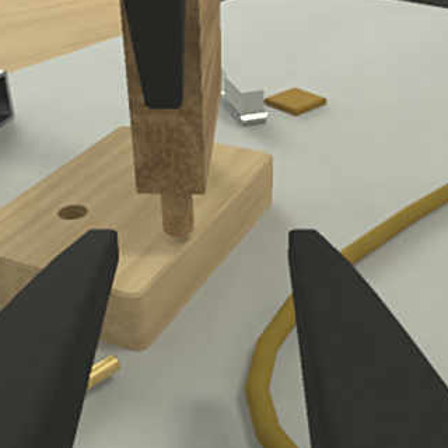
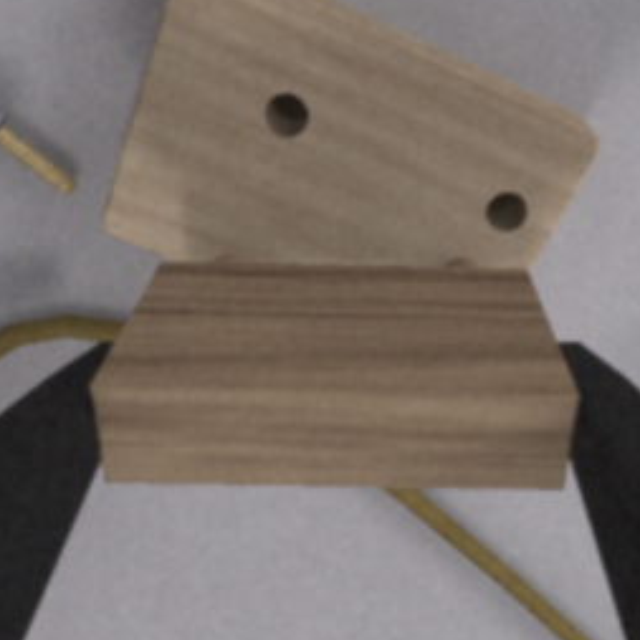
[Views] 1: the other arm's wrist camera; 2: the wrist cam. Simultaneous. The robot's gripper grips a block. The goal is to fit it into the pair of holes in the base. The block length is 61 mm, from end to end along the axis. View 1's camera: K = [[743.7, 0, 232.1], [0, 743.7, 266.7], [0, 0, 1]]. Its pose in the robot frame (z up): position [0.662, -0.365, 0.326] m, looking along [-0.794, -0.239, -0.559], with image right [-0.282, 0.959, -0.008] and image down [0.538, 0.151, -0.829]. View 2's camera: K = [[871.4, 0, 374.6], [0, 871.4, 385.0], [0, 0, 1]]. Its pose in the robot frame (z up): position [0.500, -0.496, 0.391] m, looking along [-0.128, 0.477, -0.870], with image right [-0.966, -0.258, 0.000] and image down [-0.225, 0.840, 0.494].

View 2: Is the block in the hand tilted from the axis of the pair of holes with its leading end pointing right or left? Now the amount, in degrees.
0°
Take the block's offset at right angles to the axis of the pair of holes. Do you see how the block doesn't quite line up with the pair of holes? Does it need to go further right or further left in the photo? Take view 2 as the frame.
It needs to go further right.
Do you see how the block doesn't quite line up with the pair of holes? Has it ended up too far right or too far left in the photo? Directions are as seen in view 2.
It's ended up too far left.
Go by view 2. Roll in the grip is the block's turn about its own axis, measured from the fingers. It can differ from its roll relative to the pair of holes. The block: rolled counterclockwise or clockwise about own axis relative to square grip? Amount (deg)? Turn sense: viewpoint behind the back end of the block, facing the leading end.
1° clockwise
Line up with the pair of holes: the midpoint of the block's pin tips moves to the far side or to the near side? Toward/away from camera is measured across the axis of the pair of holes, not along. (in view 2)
Near side
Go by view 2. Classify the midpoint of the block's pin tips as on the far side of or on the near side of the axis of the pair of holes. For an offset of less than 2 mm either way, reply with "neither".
Far side
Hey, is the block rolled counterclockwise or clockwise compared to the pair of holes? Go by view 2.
Counterclockwise
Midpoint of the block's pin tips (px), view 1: [187, 187]
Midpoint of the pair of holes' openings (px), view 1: [118, 176]
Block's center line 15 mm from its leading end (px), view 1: [185, 137]
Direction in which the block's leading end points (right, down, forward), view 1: [0.01, 0.83, 0.56]
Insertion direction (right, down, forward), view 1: [0.01, 0.83, 0.56]
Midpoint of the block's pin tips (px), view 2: [346, 272]
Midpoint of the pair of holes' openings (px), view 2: [399, 165]
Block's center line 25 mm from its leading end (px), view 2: [343, 327]
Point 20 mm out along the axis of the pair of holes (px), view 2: [402, 197]
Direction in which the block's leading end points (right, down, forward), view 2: [0.00, -0.49, 0.87]
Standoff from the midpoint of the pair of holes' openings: 1.9 mm
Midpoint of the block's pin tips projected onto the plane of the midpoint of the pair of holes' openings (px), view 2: [346, 268]
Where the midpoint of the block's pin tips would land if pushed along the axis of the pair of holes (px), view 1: [187, 193]
